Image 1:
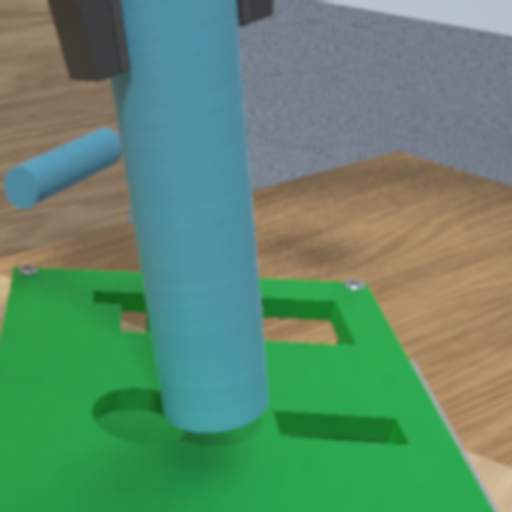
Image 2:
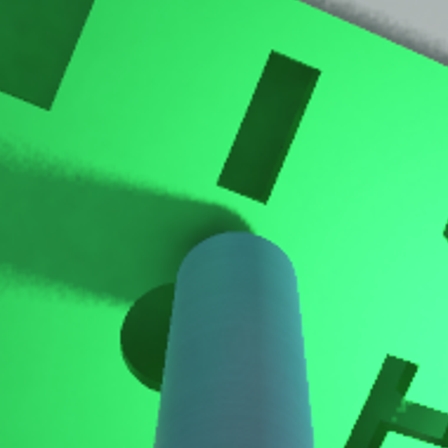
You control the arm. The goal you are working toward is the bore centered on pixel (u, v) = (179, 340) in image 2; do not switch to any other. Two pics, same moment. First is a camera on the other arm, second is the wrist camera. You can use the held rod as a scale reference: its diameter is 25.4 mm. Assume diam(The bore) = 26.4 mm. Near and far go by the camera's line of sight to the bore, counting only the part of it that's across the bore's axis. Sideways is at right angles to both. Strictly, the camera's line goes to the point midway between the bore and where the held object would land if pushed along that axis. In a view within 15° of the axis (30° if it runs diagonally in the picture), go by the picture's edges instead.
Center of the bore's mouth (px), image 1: [141, 414]
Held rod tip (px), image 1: [215, 404]
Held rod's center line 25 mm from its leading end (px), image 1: [204, 314]
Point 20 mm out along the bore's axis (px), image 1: [152, 348]
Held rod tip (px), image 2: [237, 286]
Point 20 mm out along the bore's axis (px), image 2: [188, 369]
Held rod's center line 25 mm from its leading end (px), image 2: [236, 348]
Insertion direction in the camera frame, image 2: [-0.10, -0.07, 0.99]
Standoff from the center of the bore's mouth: 8.1 mm
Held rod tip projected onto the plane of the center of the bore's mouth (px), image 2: [231, 277]
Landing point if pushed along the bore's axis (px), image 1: [209, 430]
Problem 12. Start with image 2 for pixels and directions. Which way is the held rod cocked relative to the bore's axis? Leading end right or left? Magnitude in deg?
13° right
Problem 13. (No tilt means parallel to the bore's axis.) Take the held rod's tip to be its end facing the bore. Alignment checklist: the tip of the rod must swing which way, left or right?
left
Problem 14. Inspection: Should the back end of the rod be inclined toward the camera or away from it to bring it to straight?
The back end should be inclined 9° toward the camera.
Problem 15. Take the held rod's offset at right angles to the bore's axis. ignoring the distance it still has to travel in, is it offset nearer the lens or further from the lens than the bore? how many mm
nearer the lens, 8.6 mm
